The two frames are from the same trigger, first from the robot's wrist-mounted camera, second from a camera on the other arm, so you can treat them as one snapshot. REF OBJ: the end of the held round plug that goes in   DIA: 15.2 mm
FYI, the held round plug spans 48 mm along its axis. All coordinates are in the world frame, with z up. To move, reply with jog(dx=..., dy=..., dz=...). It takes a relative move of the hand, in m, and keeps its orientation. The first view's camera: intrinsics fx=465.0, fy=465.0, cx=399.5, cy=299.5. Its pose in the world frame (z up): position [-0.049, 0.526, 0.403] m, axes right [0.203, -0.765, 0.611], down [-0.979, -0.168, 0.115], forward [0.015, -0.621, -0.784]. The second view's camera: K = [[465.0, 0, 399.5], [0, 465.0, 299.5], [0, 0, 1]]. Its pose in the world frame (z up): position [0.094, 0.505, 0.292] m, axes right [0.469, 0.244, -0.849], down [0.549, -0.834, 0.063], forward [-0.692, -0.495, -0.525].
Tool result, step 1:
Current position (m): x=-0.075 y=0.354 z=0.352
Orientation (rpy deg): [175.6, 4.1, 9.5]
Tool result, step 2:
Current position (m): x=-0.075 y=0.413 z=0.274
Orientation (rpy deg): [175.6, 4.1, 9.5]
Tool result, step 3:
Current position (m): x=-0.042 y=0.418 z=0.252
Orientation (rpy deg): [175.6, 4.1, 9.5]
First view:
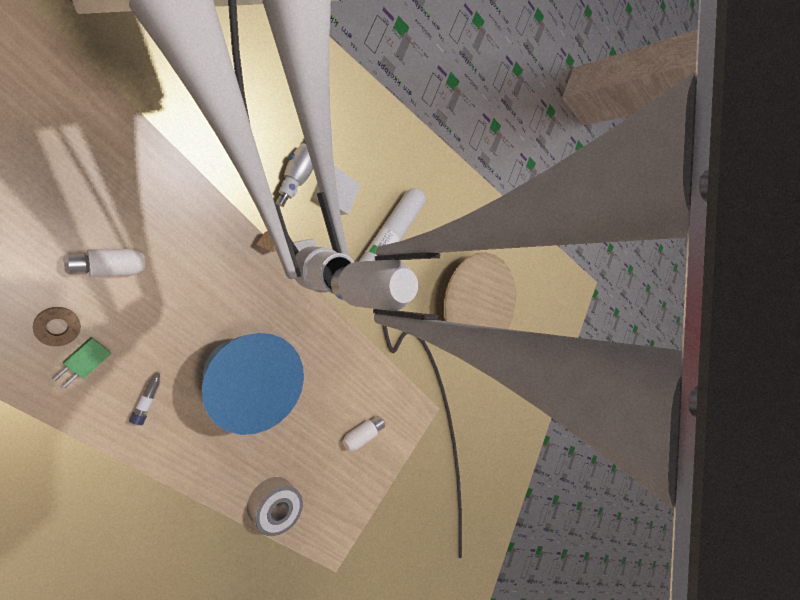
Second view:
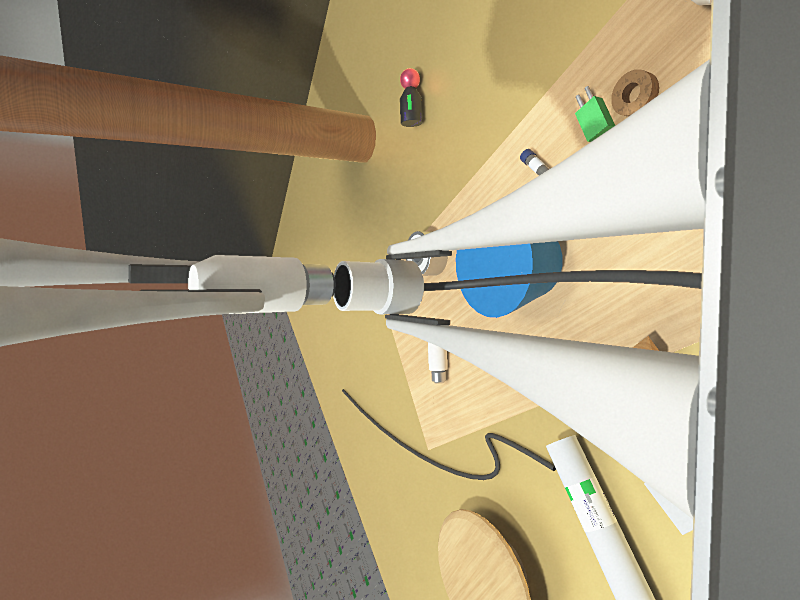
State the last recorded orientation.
[175.6, 4.1, 9.5]
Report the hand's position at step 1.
x=-0.075 y=0.354 z=0.352
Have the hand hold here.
jog(dx=0.000, dy=0.000, dz=0.000)
